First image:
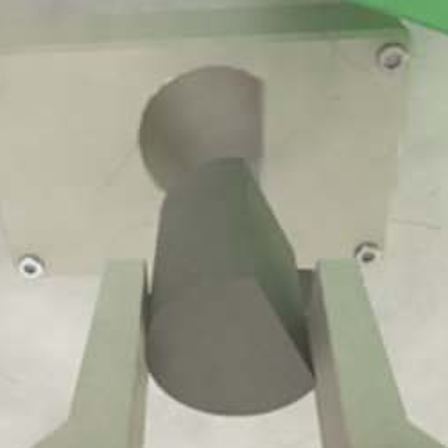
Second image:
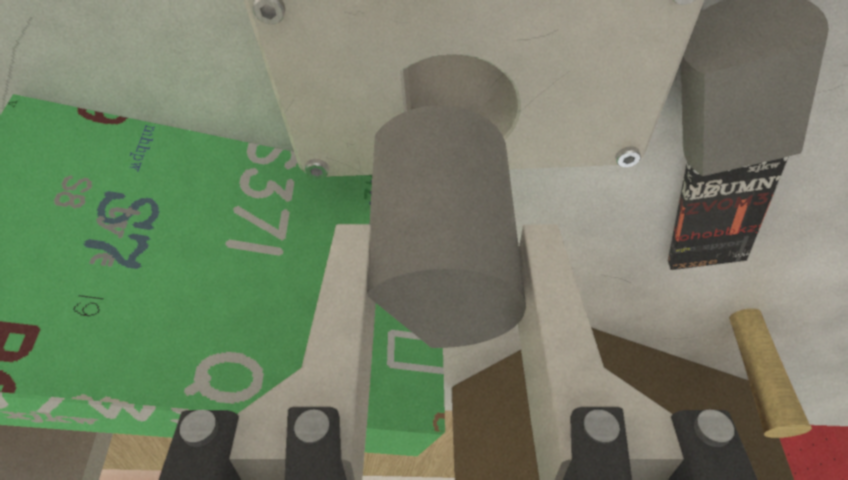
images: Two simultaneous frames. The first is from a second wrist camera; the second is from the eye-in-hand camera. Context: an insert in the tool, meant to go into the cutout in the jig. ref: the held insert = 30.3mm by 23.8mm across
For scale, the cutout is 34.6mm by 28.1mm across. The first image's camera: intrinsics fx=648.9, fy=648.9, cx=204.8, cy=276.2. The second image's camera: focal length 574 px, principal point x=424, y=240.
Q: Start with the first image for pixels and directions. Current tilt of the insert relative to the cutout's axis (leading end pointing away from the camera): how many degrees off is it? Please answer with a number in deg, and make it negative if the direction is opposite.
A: 0
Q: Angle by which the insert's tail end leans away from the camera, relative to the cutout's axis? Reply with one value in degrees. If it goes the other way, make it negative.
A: 0
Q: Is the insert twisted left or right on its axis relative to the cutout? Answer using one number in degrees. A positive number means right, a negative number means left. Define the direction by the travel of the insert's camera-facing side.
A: -25
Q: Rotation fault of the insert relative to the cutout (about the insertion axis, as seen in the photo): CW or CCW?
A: CCW
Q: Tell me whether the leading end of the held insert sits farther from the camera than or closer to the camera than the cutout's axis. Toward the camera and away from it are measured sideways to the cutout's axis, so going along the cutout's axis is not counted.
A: farther
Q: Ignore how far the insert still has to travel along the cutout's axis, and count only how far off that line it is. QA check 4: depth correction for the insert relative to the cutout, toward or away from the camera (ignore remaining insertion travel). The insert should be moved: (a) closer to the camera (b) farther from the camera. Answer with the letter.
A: a
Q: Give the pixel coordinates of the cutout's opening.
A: x=214, y=143
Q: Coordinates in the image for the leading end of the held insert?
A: x=232, y=223
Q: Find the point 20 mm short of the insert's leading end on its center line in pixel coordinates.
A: x=235, y=283
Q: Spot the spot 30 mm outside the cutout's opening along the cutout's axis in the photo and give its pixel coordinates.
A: x=215, y=213
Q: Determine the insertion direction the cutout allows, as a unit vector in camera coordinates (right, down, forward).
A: [0.01, -0.61, 0.80]
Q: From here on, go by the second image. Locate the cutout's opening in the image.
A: x=449, y=113
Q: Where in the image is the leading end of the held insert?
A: x=437, y=157
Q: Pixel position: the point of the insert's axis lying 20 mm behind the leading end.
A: x=439, y=231
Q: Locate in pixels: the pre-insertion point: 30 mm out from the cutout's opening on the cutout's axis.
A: x=453, y=206
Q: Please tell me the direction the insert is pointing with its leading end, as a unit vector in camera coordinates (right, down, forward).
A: [-0.01, -0.82, 0.57]
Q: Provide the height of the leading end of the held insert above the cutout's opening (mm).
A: 22.1
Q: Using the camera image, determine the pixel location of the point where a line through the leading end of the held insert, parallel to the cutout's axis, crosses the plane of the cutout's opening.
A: x=435, y=90
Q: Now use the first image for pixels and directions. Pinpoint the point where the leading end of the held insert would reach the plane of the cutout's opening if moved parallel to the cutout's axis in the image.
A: x=229, y=172
